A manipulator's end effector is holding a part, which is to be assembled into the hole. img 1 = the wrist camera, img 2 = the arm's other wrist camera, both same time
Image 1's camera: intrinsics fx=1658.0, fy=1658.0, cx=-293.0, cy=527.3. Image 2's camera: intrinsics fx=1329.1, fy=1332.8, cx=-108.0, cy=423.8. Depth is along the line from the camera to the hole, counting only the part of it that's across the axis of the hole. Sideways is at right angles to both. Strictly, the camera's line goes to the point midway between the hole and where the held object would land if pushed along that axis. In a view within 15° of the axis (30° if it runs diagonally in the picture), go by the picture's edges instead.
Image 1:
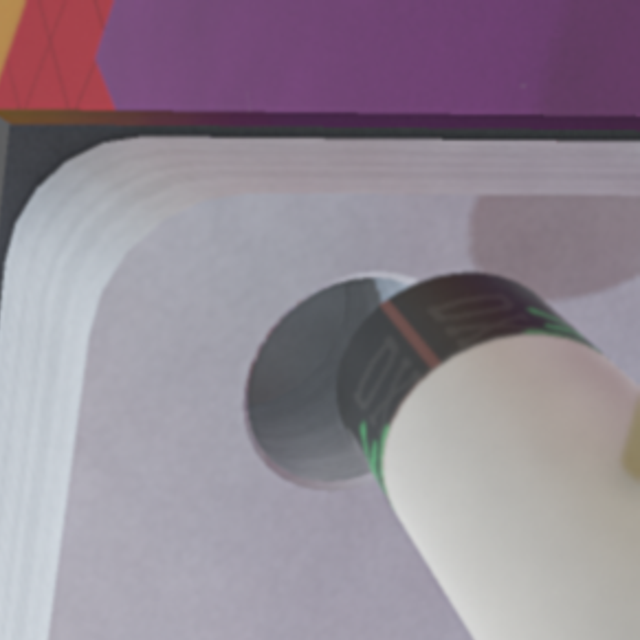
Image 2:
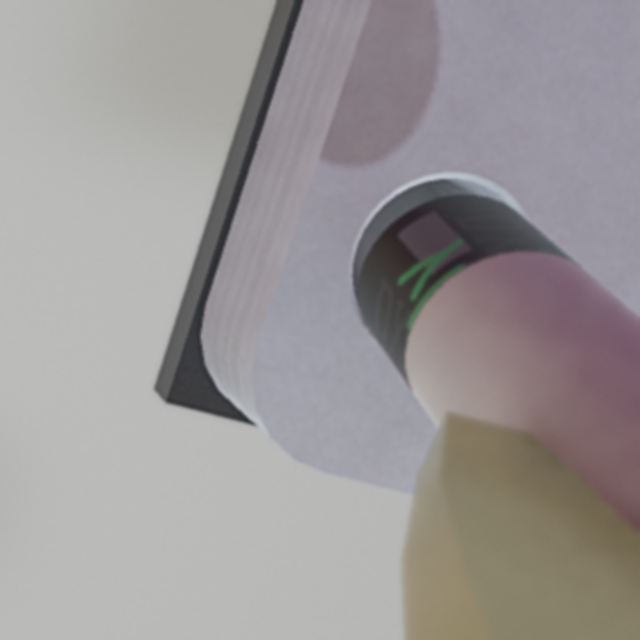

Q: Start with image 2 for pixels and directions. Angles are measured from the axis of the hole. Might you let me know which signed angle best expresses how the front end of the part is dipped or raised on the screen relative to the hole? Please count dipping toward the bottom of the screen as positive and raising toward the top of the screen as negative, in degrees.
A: -14°
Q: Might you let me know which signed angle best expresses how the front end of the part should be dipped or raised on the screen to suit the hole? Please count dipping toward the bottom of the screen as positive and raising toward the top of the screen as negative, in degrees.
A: +14°
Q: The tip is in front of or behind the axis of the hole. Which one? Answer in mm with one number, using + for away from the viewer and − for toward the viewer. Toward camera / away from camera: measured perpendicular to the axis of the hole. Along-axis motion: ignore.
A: -4.5
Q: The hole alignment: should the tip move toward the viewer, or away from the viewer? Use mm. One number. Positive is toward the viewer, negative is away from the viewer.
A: -4.5
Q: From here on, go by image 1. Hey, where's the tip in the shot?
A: [449, 376]
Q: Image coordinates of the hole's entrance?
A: [354, 384]
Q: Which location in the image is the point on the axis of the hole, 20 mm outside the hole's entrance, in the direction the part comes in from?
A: [513, 492]
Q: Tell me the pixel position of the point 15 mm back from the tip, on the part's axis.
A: [526, 469]
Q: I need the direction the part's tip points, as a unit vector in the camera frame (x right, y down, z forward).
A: [0.11, -0.44, 0.89]
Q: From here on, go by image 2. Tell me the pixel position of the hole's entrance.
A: [442, 268]
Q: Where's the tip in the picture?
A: [446, 277]
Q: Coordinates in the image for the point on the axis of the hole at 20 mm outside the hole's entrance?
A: [553, 306]
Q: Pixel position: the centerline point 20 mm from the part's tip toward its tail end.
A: [550, 392]
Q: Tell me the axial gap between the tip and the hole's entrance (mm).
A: 11.3
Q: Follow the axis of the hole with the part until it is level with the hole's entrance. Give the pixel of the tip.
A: [393, 258]
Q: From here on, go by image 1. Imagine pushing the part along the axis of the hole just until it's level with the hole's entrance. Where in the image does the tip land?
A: [363, 324]
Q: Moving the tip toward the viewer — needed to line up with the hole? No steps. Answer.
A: No
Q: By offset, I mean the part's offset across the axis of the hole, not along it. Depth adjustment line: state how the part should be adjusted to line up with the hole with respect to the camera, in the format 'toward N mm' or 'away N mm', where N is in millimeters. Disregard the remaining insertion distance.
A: away 2.5 mm
